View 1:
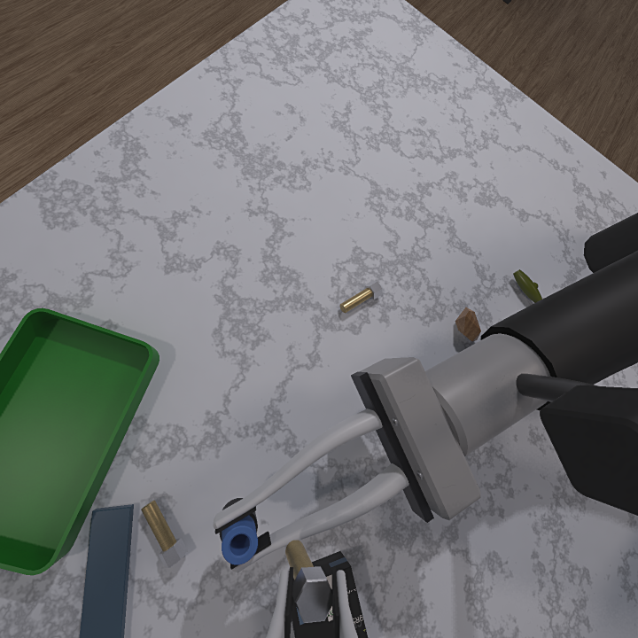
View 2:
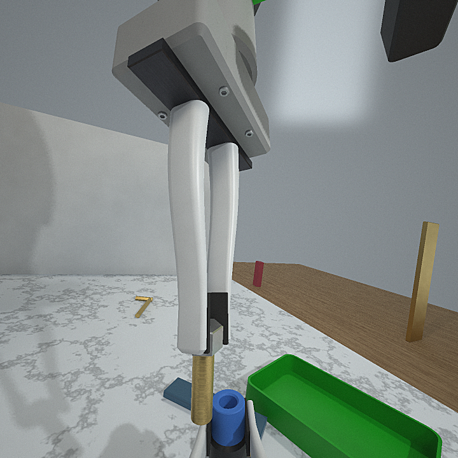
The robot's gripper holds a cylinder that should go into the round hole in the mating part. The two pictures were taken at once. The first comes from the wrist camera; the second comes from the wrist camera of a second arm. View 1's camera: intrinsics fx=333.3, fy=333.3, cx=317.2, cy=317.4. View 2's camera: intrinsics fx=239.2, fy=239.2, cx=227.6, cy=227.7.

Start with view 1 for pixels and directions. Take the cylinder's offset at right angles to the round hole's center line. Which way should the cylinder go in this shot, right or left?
It should go left.
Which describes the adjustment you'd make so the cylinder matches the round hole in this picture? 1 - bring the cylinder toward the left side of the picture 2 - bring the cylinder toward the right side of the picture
1
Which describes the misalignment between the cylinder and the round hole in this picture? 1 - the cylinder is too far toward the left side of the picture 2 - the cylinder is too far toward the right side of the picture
2
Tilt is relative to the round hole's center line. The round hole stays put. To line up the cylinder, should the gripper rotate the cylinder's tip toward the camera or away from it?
Rotate the tip 2.3° toward the camera.
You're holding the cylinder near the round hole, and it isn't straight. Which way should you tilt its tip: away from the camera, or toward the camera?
toward
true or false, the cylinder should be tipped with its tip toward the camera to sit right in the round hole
true
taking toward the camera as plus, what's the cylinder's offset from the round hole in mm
-7.3 mm
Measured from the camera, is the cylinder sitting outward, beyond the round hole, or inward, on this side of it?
Outward
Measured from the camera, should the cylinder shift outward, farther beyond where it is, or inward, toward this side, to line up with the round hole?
Inward
